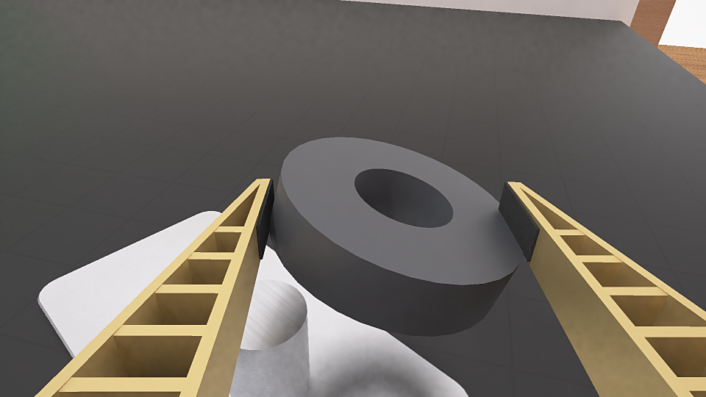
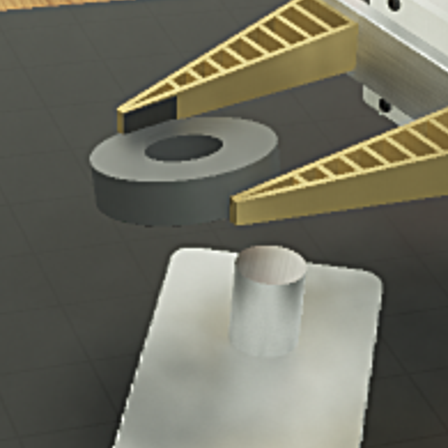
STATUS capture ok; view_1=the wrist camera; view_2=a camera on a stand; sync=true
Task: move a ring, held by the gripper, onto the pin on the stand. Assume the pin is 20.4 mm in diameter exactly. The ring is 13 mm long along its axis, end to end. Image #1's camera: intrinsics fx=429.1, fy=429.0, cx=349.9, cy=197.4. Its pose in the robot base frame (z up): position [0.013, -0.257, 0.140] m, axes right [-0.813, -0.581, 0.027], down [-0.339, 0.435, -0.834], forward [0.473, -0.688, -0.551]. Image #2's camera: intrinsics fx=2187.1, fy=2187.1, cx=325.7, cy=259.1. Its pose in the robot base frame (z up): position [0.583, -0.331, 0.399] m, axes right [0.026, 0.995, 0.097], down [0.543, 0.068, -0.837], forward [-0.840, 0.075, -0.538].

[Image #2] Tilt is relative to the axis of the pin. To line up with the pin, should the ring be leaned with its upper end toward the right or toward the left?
Its upper end should be leaned toward the right.
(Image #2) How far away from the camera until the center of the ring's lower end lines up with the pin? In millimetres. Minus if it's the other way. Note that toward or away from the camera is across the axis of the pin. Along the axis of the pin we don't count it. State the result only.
-15.5
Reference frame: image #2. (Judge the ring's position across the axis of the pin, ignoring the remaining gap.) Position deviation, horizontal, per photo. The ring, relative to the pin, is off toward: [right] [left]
Left
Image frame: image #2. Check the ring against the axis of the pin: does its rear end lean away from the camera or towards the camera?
away
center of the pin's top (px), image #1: (261,311)
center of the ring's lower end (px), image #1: (384,243)
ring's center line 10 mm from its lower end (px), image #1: (399,207)
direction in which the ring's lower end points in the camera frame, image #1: [-0.28, 0.82, 0.50]
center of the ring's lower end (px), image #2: (188,191)
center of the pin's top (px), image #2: (270,264)
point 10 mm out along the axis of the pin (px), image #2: (273,234)
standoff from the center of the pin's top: 12.2 mm
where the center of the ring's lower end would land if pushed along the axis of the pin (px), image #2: (186,228)
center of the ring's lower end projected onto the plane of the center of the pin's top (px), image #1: (381,281)
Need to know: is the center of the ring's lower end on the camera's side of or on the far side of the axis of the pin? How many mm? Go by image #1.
far side, 8.6 mm
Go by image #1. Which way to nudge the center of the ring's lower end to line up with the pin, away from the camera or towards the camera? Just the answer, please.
towards
